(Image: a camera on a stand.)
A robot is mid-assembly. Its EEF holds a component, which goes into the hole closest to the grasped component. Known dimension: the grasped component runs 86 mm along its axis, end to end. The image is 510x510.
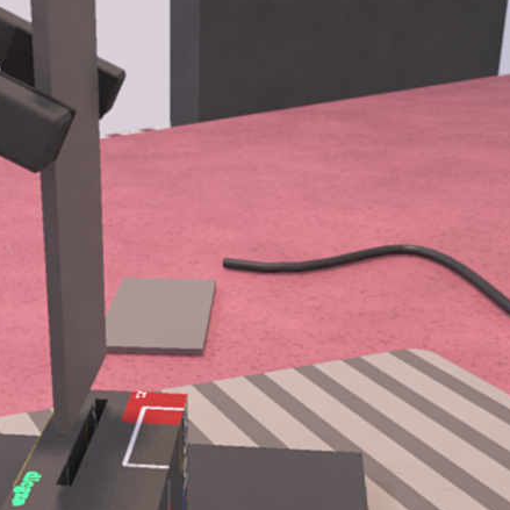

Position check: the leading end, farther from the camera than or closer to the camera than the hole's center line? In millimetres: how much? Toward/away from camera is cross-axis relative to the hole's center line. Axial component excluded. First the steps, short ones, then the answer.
Leading end at (82, 392), hole at (84, 438)
Gap along the axis ≈ 11.0 mm
Pushed straight in, it lands at (84, 438)
Its miss has a component of 0.1 px closer to the camera
Scale that way ≈ 2.03 px/mm
Offset = 0.1 / 2.03 = 0.0 mm
Final answer: 0.0 mm
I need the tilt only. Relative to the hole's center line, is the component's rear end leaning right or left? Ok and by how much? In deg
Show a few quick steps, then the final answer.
Leading end at (82, 392)
50 mm back along its center line: (72, 154)
If it were straight, that would be at (72, 154)
The difference has a component of 0.0 px right
At about 5.2 px/mm, that's 0.0 / 5.2 = 0.0 mm
Its rear end leans asin(0.0 / 50) = 0° that way
Final answer: 0°
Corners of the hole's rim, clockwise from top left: (95, 398), (108, 399), (71, 485), (55, 484)
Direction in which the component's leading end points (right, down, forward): [0.03, 0.90, 0.42]
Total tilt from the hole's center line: 0°
